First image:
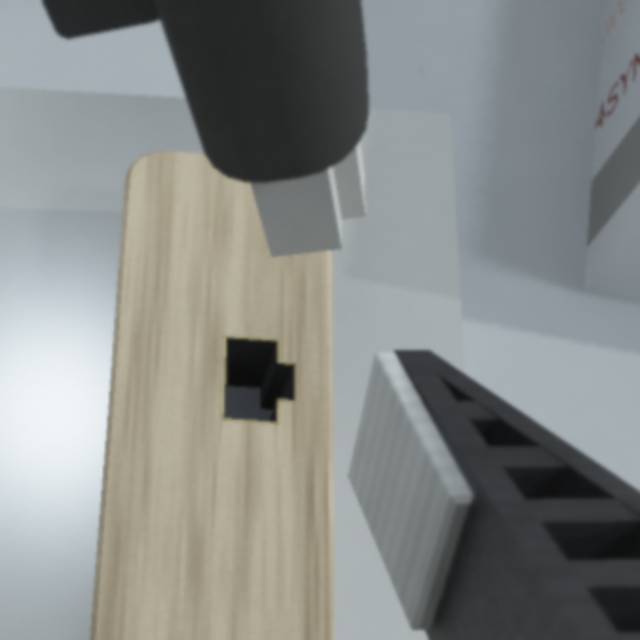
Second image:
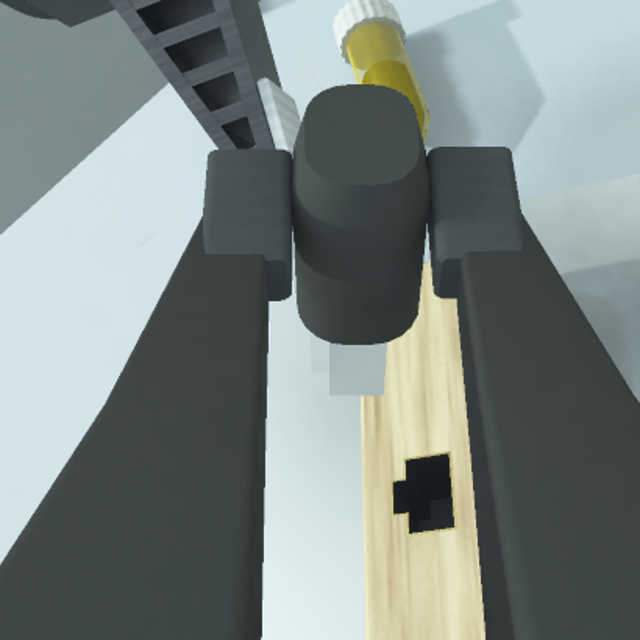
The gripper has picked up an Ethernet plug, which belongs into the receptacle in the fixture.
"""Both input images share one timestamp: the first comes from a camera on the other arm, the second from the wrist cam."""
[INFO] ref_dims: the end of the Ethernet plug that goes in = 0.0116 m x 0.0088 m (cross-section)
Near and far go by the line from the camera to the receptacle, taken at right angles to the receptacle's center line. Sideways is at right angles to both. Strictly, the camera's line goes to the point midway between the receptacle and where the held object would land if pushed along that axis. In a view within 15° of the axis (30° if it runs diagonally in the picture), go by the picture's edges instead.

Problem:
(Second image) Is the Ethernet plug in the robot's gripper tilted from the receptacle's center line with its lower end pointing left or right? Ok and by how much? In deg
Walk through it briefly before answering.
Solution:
Lower end at (355, 355)
30 mm back along its center line: (359, 200)
If it were straight, that would be at (269, 210)
The difference has a component of 81.5 px right
At about 9.51 px/mm, that's 81.5 / 9.51 = 8.6 mm
Its upper end leans asin(8.6 / 30) = 17° that way, so its lower end points left
Answer: left, 17 degrees
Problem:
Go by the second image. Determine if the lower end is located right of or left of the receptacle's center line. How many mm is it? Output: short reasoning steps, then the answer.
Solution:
Lower end at (355, 355), receptacle at (429, 492)
Gap along the axis ≈ 39.6 mm
Pushed straight in, it lands at (434, 490)
Its miss has a component of 5.8 px right
Scale that way ≈ 6.63 px/mm
Offset = 5.8 / 6.63 = 0.9 mm
Answer: right, 0.9 mm
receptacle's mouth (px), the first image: (251, 379)
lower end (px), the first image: (306, 203)
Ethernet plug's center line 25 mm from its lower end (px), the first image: (265, 16)
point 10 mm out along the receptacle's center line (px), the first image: (264, 343)
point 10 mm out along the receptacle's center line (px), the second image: (411, 463)
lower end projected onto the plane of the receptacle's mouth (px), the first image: (244, 380)
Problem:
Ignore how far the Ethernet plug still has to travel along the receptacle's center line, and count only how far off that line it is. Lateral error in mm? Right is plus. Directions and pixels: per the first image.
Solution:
-0.7 mm
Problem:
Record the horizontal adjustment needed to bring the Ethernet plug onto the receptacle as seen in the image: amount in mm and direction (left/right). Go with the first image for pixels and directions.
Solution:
0.7 mm right
